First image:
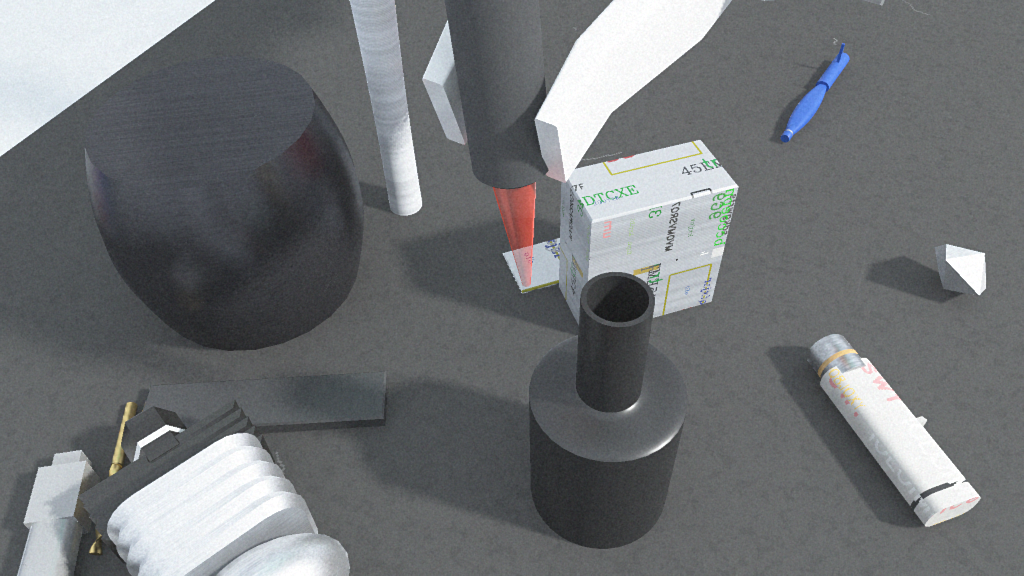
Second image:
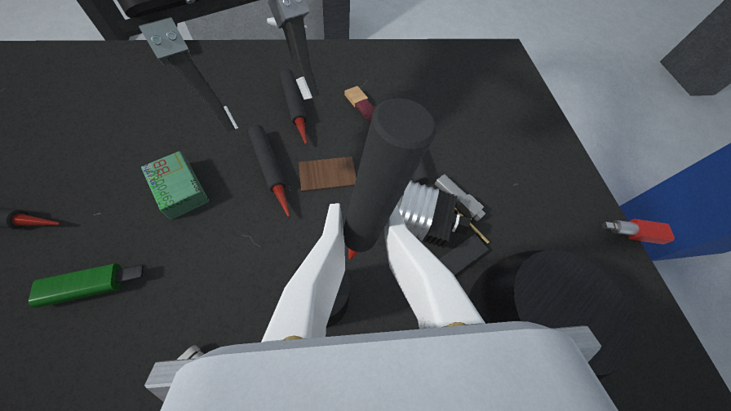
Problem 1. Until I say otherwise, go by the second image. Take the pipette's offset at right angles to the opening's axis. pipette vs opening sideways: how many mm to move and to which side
19 mm, left
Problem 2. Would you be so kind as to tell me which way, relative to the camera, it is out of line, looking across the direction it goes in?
Away from the camera
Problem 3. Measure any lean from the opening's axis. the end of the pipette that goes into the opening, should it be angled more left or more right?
right
